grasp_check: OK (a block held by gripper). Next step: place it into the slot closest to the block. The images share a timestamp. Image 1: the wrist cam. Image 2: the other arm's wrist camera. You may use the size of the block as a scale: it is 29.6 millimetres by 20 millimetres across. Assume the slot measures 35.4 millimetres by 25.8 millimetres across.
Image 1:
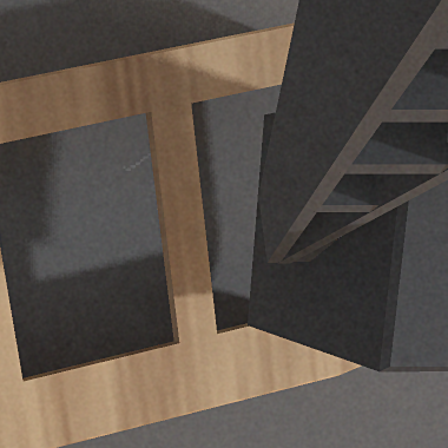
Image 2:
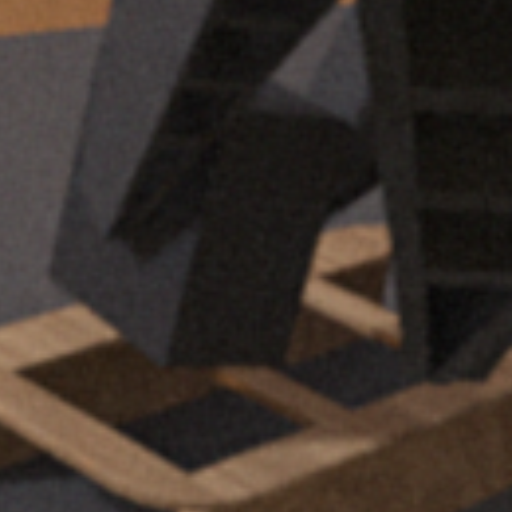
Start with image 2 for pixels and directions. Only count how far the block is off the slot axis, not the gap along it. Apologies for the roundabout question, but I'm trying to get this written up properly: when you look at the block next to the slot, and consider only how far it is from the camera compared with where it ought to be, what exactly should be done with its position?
Move it closer to the camera

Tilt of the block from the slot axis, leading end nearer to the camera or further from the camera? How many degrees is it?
Nearer, 4.8°

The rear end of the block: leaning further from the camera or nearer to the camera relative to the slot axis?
Further

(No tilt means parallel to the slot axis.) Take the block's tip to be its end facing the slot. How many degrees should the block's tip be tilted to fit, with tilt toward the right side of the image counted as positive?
8.0°

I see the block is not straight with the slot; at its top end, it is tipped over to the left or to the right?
It is tipped to the right.

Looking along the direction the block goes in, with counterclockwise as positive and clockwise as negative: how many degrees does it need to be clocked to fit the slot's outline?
11.5°

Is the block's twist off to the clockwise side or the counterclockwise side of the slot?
clockwise

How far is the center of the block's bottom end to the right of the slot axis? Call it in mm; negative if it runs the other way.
-1.3

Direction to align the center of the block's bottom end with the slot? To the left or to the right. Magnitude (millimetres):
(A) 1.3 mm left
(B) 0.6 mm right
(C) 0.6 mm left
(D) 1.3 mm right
D
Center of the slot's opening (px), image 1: (282, 204)
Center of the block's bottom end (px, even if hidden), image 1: (323, 222)
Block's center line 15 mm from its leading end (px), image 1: (383, 225)
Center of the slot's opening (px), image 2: (163, 396)
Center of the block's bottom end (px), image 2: (162, 323)
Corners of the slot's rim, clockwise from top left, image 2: (8, 371), (142, 328), (321, 423), (188, 476)
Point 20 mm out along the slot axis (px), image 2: (178, 262)
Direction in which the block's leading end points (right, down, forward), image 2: [-0.19, 0.85, 0.49]
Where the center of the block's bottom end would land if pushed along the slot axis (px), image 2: (155, 389)
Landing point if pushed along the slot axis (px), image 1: (280, 219)
